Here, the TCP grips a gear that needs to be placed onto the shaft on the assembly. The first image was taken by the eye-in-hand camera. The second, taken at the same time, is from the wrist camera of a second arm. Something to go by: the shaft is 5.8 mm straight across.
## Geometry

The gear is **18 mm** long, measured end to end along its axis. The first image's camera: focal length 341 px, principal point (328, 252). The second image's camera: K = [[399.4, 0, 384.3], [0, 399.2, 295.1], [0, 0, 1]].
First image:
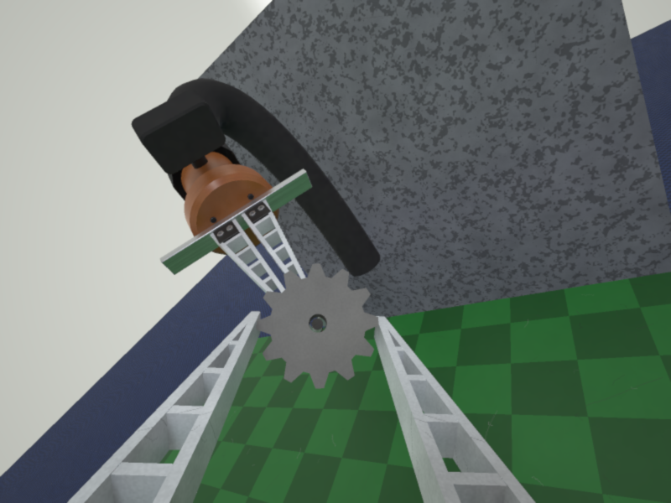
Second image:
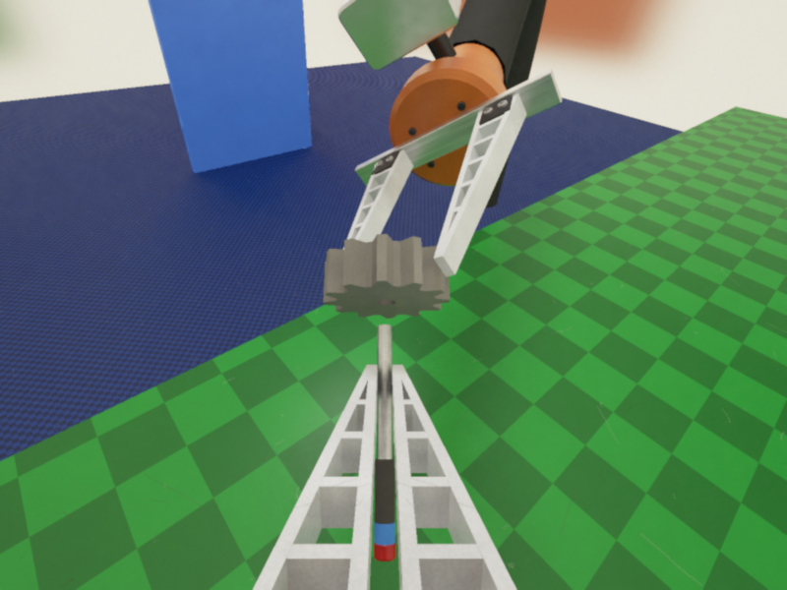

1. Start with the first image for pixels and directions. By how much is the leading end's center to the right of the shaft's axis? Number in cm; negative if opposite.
0.02

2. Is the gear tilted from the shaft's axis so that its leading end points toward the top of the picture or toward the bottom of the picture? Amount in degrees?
0 degrees

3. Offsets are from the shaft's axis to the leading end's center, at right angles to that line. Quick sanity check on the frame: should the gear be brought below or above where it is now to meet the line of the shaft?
Above

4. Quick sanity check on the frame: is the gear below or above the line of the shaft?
Below

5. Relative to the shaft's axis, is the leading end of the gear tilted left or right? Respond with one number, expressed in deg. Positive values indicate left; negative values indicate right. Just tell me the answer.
0
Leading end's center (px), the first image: (317, 325)
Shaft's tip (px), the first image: (317, 324)
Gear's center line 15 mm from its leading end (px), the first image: (317, 323)
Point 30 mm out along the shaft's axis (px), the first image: (317, 319)
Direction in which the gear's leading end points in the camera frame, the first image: [-0.03, 0.26, 0.96]
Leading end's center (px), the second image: (386, 302)
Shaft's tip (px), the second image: (384, 326)
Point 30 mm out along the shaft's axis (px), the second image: (384, 257)
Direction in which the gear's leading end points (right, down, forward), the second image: [0.00, 0.95, -0.31]
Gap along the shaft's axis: 1.03 cm
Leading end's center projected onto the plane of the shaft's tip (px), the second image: (386, 327)
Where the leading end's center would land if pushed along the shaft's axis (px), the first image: (317, 326)

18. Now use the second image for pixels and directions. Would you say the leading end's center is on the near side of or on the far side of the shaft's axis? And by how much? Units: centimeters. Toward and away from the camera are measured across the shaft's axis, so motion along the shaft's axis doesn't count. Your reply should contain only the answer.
Far side, 0.12 cm

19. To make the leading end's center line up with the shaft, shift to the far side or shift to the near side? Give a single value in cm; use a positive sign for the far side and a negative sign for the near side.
-0.12
